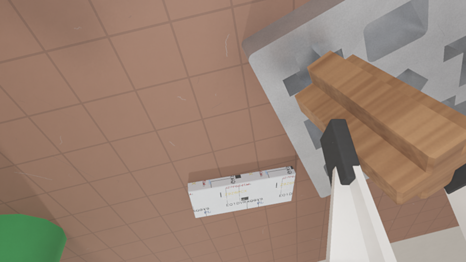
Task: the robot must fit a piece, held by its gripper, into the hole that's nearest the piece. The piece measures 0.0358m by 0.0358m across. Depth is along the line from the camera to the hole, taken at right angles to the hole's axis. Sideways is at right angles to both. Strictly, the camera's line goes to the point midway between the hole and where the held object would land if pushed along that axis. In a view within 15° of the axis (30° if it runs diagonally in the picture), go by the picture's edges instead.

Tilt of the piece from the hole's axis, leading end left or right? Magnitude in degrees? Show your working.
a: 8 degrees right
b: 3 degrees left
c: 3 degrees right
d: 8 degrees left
Leading end at (324, 82)
50 mm back along its center line: (403, 142)
If it were straight, that would be at (381, 146)
The difference has a component of 20.5 px right
At about 2.84 px/mm, that's 20.5 / 2.84 = 7.2 mm
Its rear end leans asin(7.2 / 50) = 8° that way, so its leading end points left
Final answer: d
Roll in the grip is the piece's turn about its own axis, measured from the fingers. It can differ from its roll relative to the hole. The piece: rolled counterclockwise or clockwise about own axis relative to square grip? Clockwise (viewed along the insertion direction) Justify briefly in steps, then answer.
Across its leading end, its midline runs from (298, 101) to (350, 64)
Square in the fingers, that would run from (297, 88) to (349, 77)
So it's rolled about 29° counterclockwise
Final answer: Counterclockwise
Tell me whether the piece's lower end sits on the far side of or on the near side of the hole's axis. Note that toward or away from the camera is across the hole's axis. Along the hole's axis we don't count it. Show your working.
Leading end at (324, 82), hole at (314, 73)
Gap along the axis ≈ 14.5 mm
Pushed straight in, it lands at (313, 70)
Its miss has a component of 3.1 px to the near side
Scale that way ≈ 1.36 px/mm
Offset = 3.1 / 1.36 = 2.3 mm
Final answer: Near side
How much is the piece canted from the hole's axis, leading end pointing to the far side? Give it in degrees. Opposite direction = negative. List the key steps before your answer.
Leading end at (324, 82)
50 mm back along its center line: (403, 142)
If it were straight, that would be at (381, 146)
The difference has a component of 11.0 px to the far side
At about 1.44 px/mm, that's 11.0 / 1.44 = 7.6 mm
Its rear end leans asin(7.6 / 50) = 9° that way, so its leading end points to the near side
Final answer: -9
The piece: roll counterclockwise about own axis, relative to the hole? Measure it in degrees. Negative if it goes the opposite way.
1
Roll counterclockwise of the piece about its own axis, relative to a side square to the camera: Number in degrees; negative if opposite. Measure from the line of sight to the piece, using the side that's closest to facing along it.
-24
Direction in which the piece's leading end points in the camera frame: [-0.37, -0.60, 0.71]
